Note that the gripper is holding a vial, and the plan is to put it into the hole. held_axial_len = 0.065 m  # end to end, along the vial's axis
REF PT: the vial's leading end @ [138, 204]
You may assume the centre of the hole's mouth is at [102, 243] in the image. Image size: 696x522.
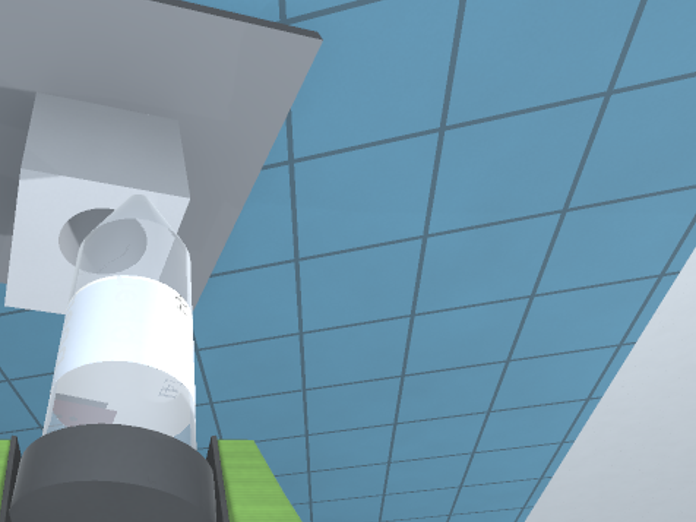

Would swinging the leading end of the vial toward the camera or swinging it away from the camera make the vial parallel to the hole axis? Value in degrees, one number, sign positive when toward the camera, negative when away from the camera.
2
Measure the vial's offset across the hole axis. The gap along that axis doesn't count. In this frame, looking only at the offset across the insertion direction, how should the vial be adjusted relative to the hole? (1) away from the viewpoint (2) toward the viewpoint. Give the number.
1
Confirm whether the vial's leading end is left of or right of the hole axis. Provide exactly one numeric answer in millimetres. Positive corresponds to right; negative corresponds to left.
8
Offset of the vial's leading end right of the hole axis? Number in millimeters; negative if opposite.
8
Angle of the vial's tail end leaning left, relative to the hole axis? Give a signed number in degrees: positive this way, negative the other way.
5
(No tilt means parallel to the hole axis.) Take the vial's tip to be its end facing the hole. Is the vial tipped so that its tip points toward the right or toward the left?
Its tip points toward the right.
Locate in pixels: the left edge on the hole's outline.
[58, 243]
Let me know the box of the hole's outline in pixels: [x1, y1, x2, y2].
[58, 208, 146, 274]
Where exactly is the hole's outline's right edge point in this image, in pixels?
[146, 242]
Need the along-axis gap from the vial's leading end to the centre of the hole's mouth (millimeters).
11 mm
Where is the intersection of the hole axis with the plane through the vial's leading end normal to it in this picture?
[102, 273]
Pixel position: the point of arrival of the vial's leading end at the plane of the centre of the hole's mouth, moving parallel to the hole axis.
[136, 174]
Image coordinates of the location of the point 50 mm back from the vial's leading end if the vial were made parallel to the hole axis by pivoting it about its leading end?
[149, 426]
